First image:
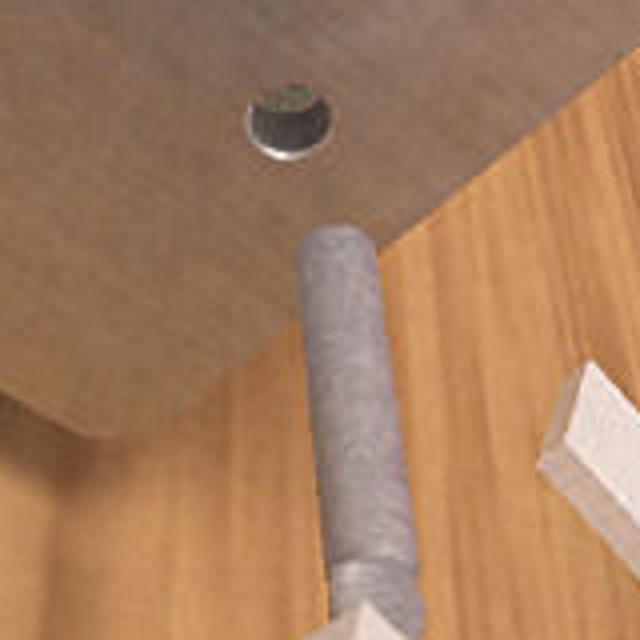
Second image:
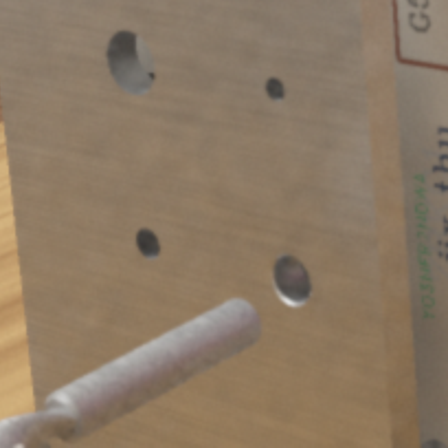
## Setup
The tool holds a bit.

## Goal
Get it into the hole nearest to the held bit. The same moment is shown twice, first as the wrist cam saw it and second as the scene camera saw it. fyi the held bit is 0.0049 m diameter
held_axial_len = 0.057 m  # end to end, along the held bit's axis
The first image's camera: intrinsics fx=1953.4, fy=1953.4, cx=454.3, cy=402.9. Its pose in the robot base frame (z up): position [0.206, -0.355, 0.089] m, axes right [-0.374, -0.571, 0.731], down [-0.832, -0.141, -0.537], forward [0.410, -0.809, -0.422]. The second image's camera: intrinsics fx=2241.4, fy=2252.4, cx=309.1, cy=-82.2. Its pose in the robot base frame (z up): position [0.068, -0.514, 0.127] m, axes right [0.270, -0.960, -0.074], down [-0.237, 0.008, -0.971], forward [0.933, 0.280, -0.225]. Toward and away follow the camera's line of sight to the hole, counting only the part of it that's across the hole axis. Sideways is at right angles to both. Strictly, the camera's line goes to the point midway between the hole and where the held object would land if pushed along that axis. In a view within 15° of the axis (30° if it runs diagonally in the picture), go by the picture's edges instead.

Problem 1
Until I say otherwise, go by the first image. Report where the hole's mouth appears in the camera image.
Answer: (290,122)

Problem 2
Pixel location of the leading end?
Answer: (334,251)

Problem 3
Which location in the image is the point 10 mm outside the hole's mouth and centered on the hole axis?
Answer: (298,223)

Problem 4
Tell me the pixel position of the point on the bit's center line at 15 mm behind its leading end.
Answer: (355,428)

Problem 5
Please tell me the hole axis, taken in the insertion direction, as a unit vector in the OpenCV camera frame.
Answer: [-0.11, -0.70, 0.71]

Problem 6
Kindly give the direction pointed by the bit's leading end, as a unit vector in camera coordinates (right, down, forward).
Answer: [-0.12, -0.70, 0.70]

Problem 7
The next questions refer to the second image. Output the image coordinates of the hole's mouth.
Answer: (290,280)

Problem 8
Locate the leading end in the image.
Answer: (245,320)

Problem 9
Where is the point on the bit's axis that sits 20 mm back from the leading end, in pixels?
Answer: (104,395)

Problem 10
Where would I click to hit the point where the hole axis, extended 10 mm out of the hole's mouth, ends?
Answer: (226,313)

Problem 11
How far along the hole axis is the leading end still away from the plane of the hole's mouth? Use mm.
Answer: 10.3 mm

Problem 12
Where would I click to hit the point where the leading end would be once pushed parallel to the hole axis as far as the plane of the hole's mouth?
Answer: (312,284)

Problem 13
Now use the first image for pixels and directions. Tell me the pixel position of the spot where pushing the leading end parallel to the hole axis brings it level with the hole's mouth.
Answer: (324,147)

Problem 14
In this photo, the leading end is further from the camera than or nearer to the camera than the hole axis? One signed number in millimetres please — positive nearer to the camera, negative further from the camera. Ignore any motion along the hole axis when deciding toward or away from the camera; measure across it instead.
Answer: -2.1

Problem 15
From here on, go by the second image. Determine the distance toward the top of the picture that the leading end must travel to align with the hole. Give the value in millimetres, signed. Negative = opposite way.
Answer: 1.5

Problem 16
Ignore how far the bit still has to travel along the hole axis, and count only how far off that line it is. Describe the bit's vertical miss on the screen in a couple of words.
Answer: Too far down
